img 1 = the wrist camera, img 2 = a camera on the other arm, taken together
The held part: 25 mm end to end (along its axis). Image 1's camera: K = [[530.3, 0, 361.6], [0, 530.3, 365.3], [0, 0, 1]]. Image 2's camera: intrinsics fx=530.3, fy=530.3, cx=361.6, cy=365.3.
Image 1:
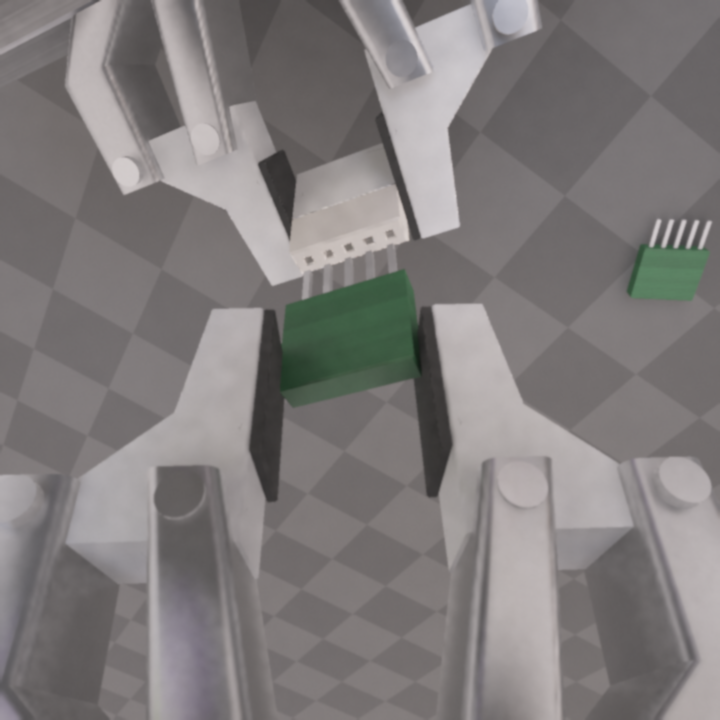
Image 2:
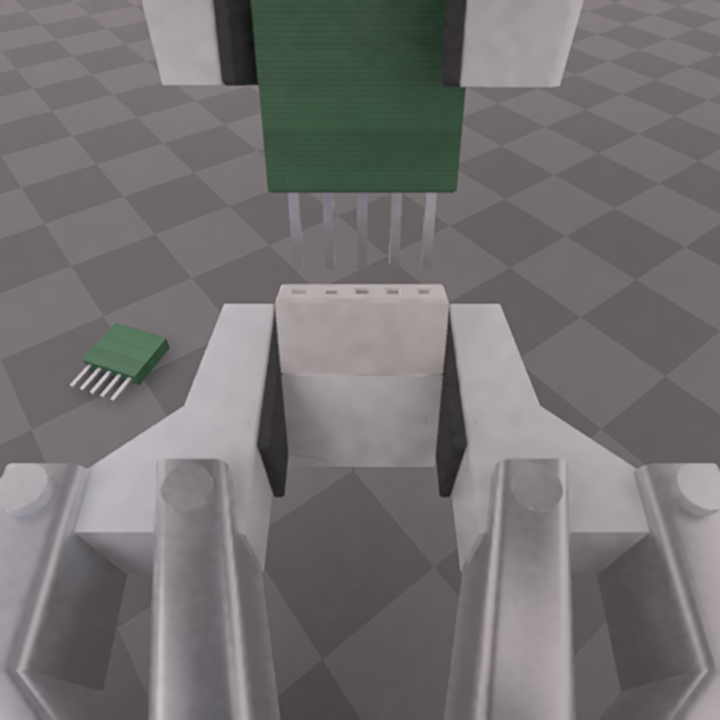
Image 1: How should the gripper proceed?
It's lined up and straight, so push it straight in.
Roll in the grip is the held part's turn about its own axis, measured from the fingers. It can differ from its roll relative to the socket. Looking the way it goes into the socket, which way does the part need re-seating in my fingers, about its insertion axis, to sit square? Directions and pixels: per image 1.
Clockwise
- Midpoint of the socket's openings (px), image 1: [348, 248]
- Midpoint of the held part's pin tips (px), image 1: [348, 259]
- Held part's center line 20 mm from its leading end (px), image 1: [349, 356]
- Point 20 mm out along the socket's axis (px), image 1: [349, 340]
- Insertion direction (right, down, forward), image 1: [-0.02, -0.77, 0.63]
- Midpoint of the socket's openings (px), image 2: [362, 291]
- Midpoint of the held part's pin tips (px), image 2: [362, 266]
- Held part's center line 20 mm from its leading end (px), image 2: [362, 55]
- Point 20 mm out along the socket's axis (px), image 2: [362, 90]
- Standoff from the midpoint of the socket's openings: 2.8 mm
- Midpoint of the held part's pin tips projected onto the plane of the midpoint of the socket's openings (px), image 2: [362, 290]
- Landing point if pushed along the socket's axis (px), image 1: [348, 248]
